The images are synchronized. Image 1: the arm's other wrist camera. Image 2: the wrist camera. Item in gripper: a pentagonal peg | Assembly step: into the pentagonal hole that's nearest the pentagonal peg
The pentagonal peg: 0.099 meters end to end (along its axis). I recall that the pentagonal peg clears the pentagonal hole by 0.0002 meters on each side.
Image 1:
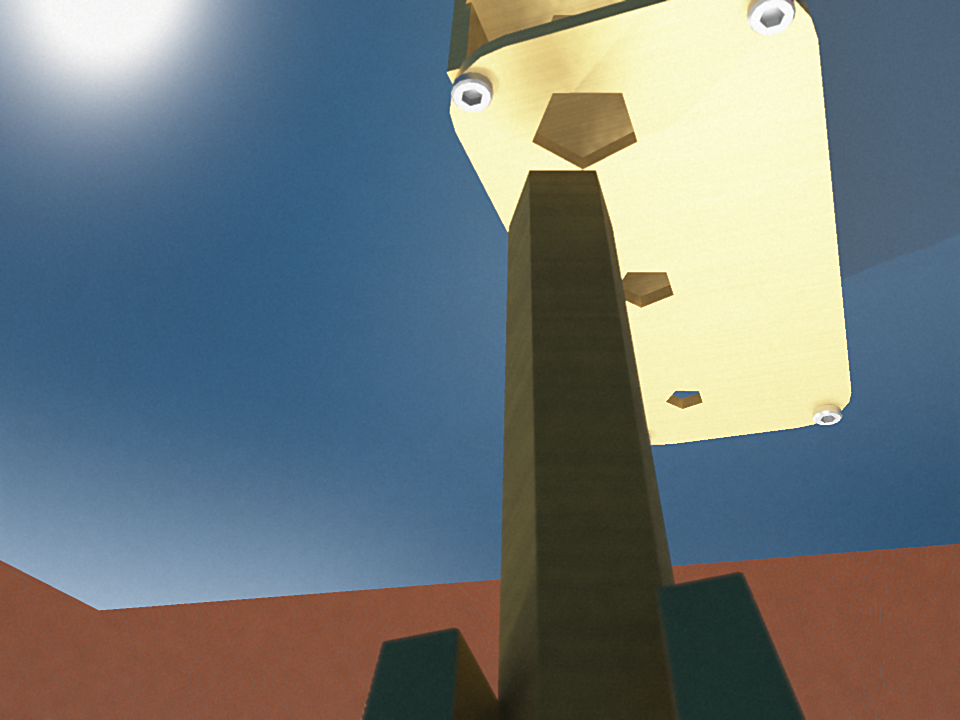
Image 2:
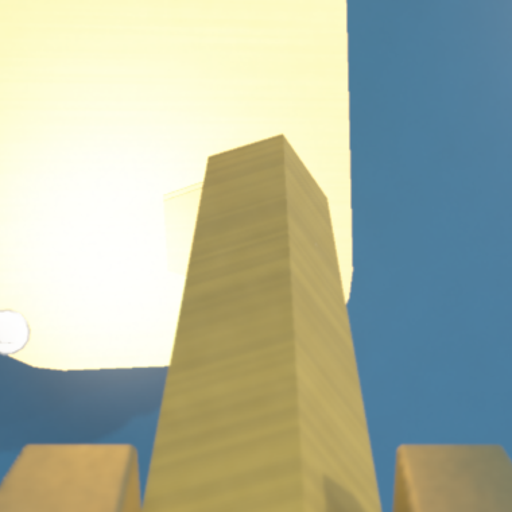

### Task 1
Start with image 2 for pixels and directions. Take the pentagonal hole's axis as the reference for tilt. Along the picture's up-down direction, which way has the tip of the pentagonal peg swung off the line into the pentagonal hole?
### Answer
Upward
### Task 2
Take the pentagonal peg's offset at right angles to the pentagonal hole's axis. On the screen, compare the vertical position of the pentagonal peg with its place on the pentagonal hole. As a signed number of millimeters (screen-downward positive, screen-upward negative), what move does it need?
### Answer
+4.2 mm
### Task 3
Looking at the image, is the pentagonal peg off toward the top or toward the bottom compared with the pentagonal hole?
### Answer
It's off toward the top of the image.
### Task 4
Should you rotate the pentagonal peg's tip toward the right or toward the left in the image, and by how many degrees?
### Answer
Toward the left, 7.4°
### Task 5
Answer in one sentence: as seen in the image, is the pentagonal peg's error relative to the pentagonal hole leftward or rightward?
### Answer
Its error is rightward.
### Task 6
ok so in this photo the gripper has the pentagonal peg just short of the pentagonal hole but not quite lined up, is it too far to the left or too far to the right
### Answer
too far to the right
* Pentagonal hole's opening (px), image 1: [585, 128]
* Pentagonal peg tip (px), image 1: [561, 212]
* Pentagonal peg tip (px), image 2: [262, 196]
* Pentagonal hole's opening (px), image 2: [216, 232]
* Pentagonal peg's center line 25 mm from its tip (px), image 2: [261, 262]
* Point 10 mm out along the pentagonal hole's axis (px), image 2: [222, 230]
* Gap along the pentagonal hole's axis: 12.1 mm
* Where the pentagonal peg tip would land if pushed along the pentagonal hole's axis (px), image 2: [251, 201]
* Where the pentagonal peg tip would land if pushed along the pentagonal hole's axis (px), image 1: [561, 155]
